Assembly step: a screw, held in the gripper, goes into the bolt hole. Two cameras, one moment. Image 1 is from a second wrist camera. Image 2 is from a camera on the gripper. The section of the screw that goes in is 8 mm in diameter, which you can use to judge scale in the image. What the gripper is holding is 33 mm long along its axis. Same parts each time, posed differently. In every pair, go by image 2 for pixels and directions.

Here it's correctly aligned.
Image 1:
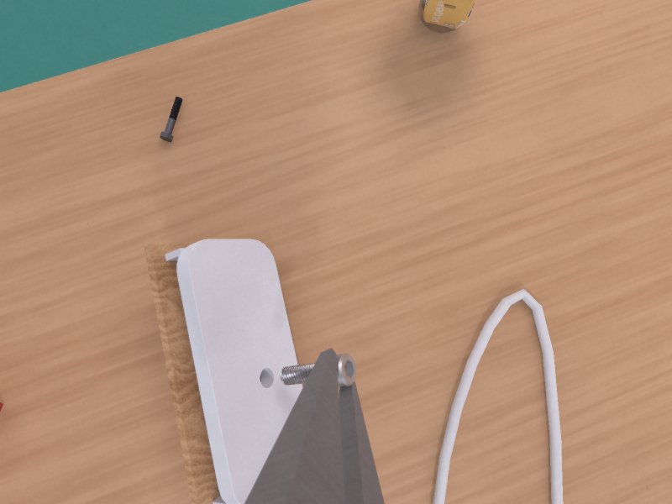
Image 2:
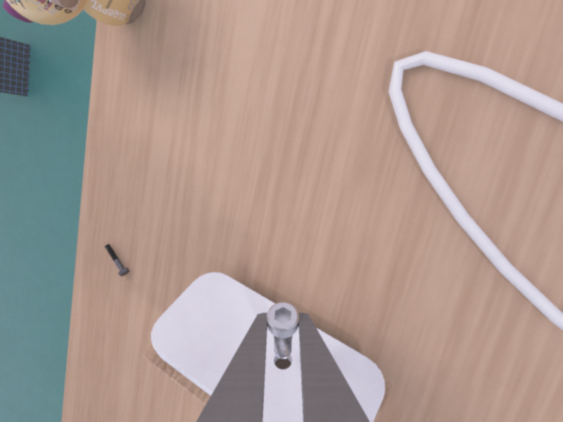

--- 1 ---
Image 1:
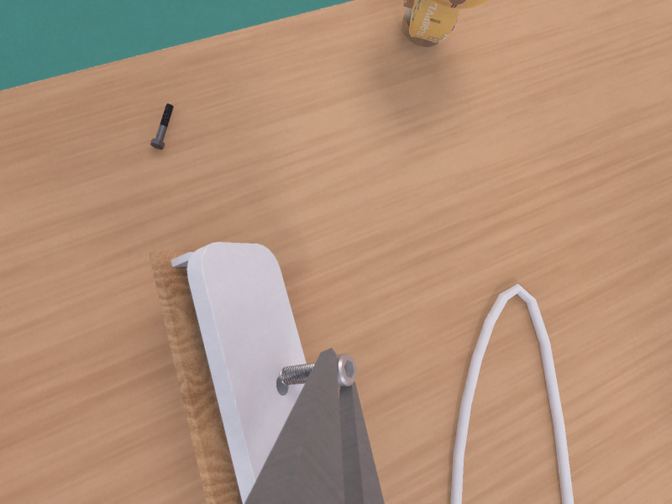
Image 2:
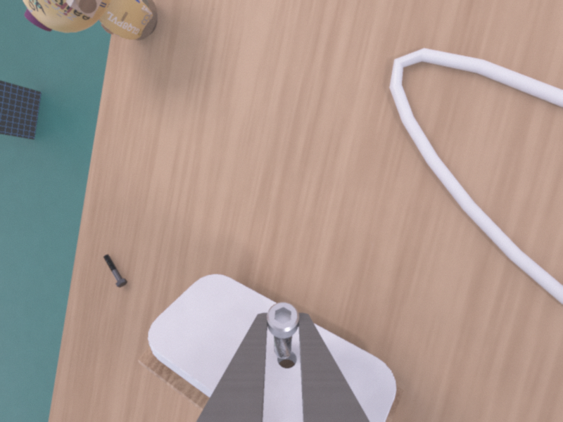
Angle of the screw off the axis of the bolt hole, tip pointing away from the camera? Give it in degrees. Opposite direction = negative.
7
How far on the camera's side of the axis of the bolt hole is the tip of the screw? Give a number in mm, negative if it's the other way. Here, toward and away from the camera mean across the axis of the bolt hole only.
-3.2
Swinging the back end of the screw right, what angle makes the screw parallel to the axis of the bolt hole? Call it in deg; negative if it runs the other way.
0
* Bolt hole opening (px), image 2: (287, 359)

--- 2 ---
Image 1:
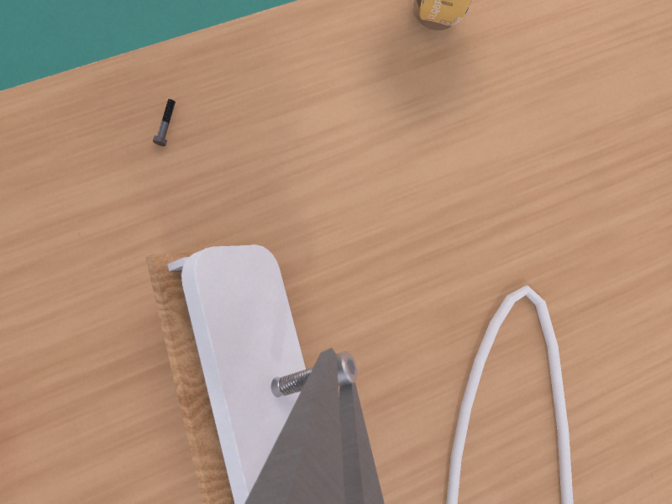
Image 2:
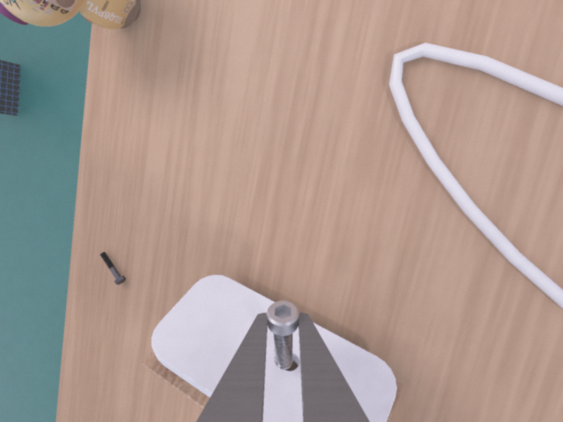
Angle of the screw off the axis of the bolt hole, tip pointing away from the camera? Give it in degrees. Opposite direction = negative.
-10
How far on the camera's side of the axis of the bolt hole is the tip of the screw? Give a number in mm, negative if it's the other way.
2.9
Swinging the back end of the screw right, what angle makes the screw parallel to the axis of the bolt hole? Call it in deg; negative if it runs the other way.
1
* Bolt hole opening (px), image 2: (289, 361)

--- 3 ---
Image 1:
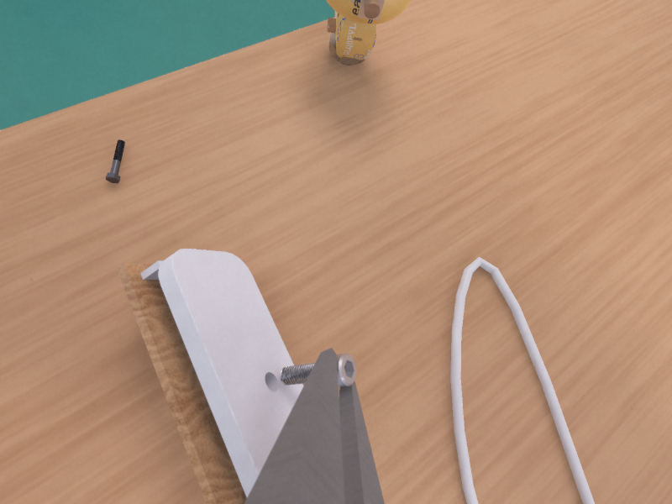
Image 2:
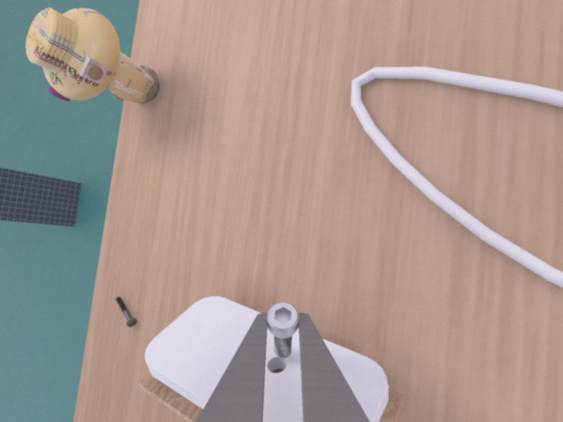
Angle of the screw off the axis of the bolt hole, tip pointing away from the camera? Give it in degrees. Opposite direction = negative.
19
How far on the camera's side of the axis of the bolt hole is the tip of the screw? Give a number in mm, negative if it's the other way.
-3.4
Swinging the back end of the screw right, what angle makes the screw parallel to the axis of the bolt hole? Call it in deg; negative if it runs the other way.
-4
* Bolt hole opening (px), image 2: (276, 364)

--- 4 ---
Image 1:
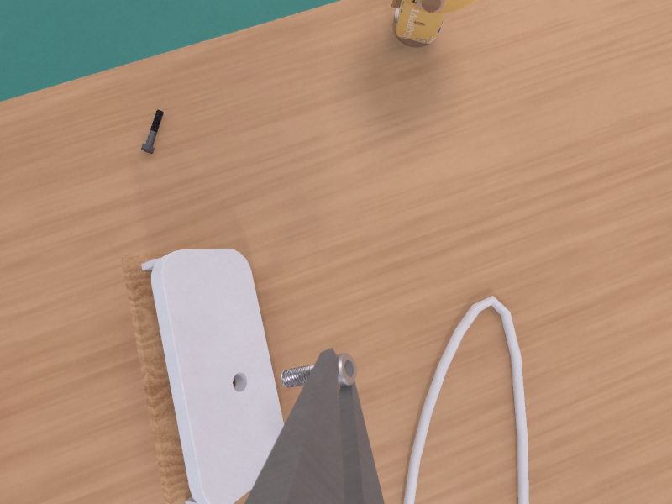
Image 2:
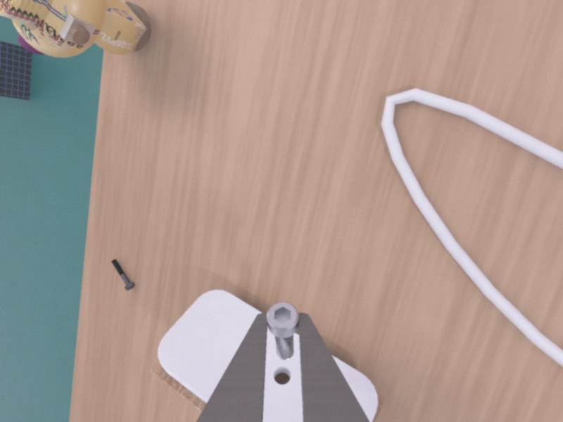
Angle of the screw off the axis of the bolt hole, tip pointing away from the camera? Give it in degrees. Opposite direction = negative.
-1
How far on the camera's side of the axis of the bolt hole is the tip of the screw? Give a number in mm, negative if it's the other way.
-0.7
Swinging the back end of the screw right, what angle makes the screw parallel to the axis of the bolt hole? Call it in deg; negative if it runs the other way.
2
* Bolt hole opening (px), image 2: (282, 375)

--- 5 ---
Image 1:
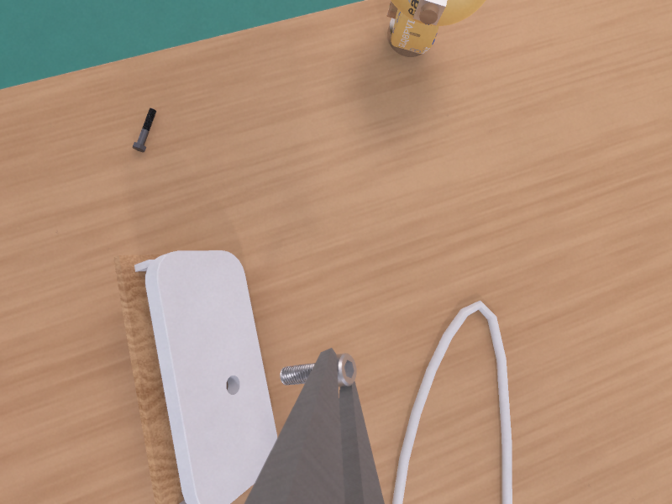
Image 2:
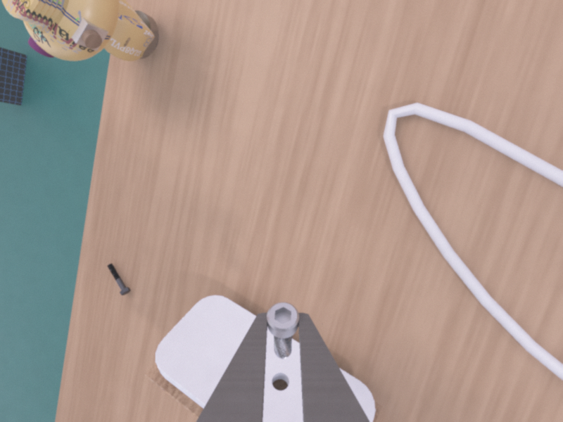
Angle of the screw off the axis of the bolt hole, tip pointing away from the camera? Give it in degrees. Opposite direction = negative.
2
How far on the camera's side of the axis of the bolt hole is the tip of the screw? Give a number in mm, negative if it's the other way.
-2.2
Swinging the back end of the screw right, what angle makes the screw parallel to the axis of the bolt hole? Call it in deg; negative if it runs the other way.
2
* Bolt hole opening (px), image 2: (280, 381)
